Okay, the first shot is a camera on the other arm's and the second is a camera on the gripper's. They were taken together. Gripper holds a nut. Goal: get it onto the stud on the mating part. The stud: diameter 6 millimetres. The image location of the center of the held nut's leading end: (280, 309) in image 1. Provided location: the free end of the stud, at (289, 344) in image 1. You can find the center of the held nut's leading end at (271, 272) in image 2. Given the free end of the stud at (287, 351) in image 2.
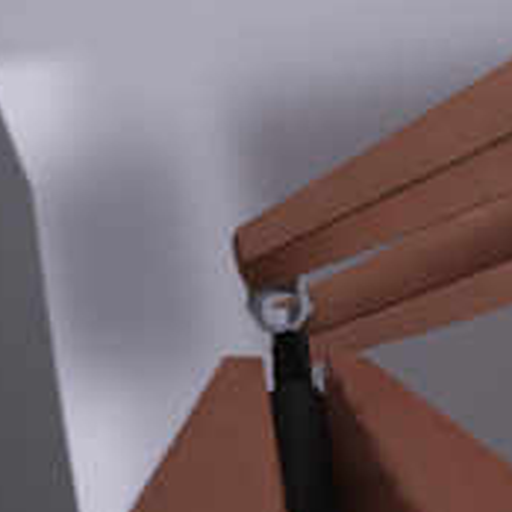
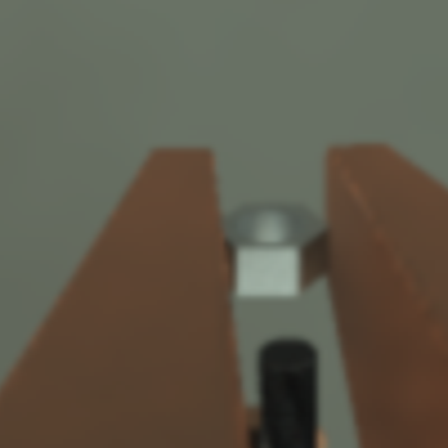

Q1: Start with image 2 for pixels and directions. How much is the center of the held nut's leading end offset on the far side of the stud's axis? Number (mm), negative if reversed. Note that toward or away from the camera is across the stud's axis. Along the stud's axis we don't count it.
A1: +0.5

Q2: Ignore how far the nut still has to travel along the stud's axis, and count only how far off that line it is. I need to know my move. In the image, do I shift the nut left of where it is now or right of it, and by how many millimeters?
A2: Right of it, 1.4 mm
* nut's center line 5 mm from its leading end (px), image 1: (279, 293)
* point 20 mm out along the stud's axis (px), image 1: (284, 278)
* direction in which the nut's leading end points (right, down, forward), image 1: [0.00, 0.33, -0.94]
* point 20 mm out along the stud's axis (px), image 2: (284, 167)
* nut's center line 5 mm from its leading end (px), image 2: (270, 226)
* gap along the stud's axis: 8.7 mm
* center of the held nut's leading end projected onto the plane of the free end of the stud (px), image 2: (272, 349)
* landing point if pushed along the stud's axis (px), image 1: (282, 339)
